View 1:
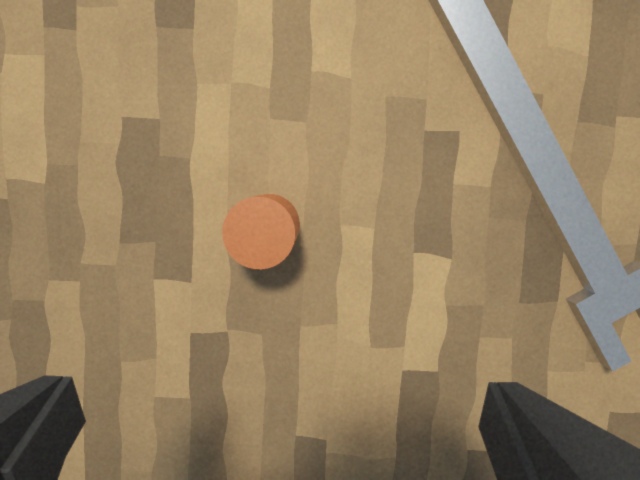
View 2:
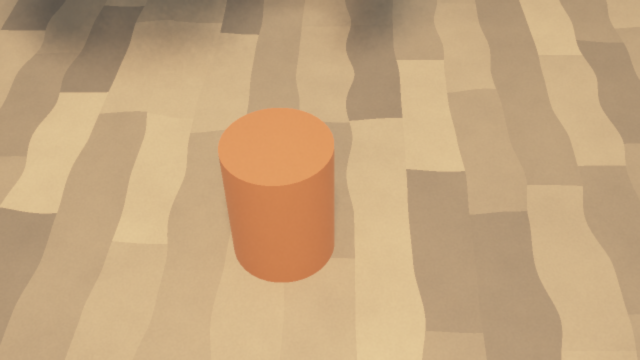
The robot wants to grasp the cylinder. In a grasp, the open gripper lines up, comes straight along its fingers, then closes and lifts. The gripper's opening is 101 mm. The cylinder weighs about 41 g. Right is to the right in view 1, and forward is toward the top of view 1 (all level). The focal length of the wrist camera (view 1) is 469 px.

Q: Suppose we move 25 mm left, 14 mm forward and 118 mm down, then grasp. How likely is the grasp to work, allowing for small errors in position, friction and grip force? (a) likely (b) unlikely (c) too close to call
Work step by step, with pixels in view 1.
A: Open fingertips: (151, 262) and (354, 265)
Their height above the table: 44 mm
Way in: clear.
The fingers overlap it by 3 mm from their tips.
They meet a corner or a slope.
That's too steep for friction to hold.
Answer: b

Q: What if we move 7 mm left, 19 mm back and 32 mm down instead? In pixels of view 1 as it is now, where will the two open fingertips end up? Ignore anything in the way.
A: (111, 408) and (423, 412)

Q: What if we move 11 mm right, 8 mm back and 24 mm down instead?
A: (157, 387) and (489, 392)

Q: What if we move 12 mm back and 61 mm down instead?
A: (164, 355) and (427, 358)

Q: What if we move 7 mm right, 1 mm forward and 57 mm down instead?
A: (177, 325) and (448, 328)

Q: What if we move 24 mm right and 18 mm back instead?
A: (176, 464) and (572, 469)

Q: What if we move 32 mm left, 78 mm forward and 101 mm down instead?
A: (113, 125) and (340, 127)

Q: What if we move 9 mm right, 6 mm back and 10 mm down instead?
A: (134, 402) and (504, 407)
